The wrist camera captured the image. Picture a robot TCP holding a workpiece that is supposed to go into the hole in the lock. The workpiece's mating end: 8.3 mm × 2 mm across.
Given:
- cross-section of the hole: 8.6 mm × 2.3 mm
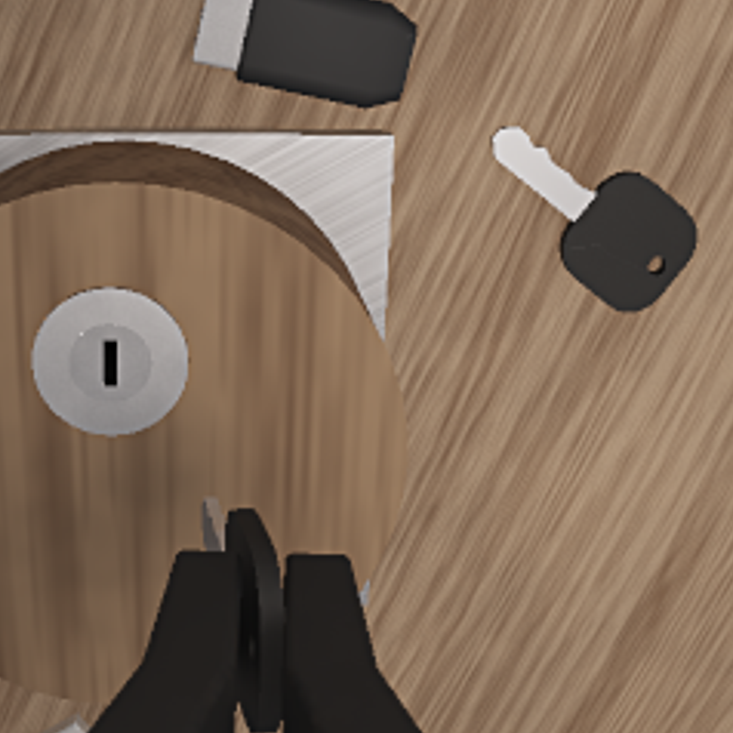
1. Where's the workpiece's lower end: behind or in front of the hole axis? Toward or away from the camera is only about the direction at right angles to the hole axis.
Behind
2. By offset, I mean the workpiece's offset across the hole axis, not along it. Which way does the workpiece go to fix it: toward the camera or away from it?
Toward the camera, 16.3 mm.
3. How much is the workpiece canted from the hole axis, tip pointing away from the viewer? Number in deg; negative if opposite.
5.4
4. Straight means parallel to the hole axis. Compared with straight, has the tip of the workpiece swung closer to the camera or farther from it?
farther
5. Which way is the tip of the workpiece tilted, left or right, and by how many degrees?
Left, 6.9 degrees
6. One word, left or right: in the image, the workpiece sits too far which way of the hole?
right
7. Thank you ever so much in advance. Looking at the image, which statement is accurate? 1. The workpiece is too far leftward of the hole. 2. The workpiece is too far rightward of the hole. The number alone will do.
2
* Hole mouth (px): (110, 363)
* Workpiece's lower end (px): (207, 513)
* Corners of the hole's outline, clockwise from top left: (102, 339), (116, 339), (117, 386), (104, 386)
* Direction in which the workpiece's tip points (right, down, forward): [-0.18, -0.24, 0.95]
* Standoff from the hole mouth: 23.5 mm
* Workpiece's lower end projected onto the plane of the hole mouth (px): (203, 453)
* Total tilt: 8.8°
